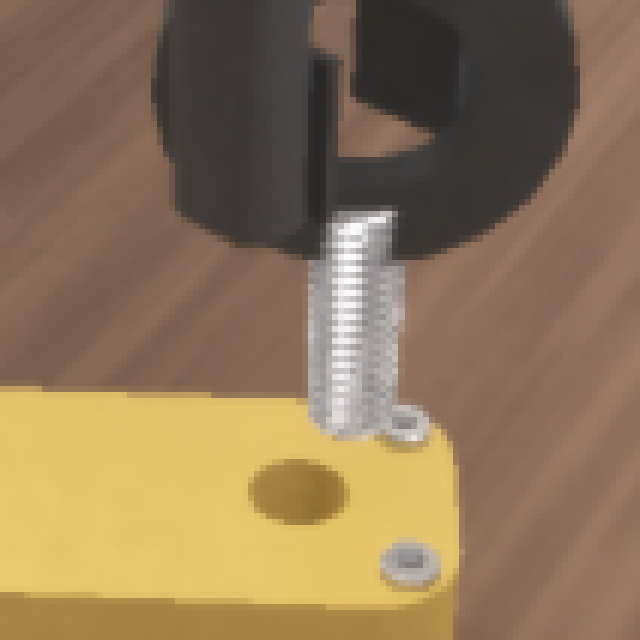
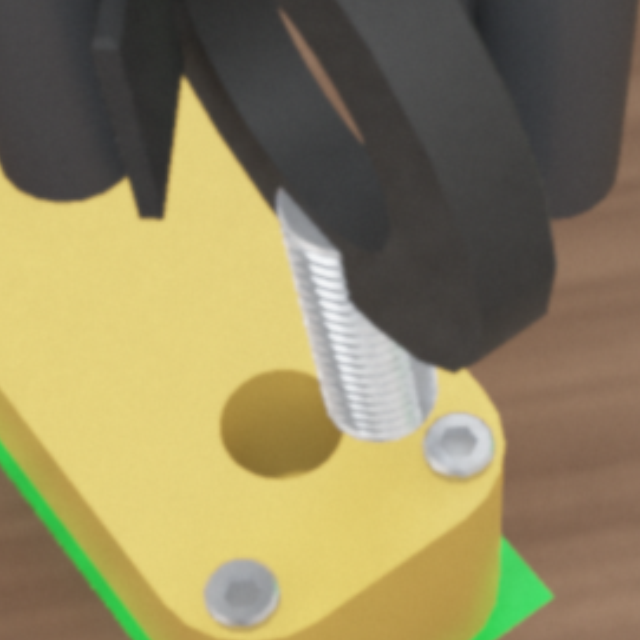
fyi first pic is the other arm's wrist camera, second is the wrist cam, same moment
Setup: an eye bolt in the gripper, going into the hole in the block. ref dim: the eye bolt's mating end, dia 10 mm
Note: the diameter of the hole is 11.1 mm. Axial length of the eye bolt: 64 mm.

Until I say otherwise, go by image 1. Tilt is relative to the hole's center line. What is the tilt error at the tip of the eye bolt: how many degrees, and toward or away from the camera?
2.6° away from the camera

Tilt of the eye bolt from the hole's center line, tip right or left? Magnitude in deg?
1.0° right

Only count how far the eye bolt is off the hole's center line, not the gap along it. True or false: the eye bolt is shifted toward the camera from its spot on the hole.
False

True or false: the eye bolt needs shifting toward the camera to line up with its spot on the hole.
True

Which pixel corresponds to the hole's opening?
[298, 492]

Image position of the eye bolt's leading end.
[350, 412]

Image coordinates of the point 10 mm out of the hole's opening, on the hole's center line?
[301, 420]

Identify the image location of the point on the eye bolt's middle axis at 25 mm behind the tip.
[358, 230]

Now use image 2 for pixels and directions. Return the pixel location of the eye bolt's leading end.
[381, 393]

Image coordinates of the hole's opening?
[282, 423]

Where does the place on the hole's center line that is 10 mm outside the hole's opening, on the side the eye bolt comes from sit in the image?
[271, 368]

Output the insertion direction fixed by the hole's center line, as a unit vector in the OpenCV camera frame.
[-0.03, 0.42, 0.90]

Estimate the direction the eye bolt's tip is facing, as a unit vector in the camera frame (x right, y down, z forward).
[0.01, 0.41, 0.91]

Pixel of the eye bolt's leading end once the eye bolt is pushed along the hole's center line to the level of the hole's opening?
[384, 424]

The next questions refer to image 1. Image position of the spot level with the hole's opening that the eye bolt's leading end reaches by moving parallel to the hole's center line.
[348, 452]
